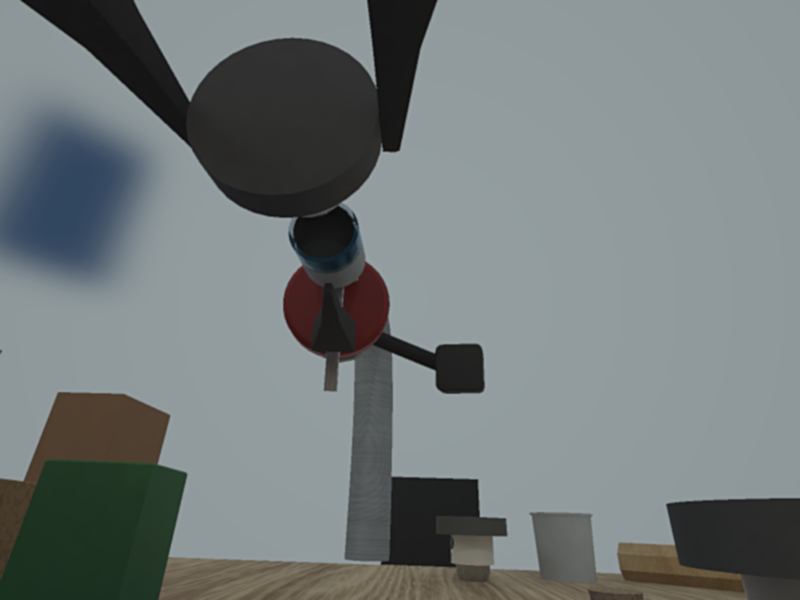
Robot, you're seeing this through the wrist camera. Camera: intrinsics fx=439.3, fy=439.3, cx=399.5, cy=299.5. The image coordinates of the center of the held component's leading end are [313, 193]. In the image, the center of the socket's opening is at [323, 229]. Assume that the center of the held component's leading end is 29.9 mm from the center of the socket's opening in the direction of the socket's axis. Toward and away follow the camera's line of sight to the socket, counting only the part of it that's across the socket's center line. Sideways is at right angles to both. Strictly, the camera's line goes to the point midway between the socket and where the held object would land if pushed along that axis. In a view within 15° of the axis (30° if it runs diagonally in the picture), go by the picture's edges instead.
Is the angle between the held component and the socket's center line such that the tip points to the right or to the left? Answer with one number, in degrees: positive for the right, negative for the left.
0
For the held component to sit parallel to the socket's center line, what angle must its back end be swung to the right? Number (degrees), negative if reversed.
0
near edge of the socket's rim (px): [333, 256]
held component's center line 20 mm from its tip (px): [302, 162]
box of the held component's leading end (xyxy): [286, 170, 340, 217]
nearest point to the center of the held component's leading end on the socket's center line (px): [309, 194]
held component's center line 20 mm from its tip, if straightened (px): [302, 162]
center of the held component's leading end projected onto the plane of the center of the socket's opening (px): [326, 228]
